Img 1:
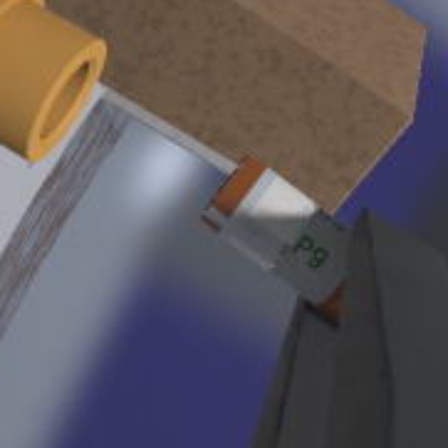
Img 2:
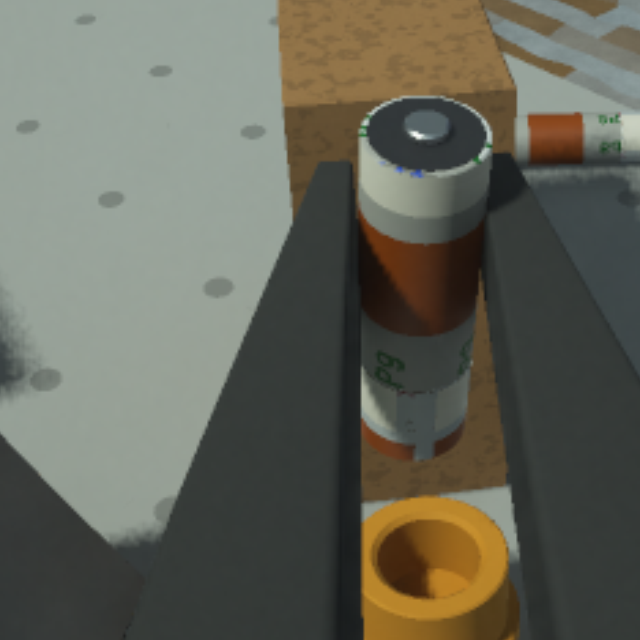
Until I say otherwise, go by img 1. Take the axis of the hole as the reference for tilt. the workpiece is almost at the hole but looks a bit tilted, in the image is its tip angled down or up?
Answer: its tip is angled up.
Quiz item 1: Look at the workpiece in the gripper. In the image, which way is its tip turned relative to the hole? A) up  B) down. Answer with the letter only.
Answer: A
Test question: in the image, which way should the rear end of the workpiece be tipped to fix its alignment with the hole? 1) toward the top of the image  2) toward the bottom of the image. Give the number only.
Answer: 1
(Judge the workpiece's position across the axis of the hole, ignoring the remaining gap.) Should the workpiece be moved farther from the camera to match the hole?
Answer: Yes
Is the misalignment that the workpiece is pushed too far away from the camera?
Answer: No
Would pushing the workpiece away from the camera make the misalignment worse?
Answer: No
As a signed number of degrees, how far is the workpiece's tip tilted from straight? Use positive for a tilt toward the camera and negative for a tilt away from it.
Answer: -2°
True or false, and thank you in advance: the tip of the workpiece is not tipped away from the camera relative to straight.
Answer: False
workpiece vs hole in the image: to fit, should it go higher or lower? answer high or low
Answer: low
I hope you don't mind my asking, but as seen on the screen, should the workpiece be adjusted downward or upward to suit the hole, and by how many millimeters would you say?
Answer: Downward, 1.3 mm
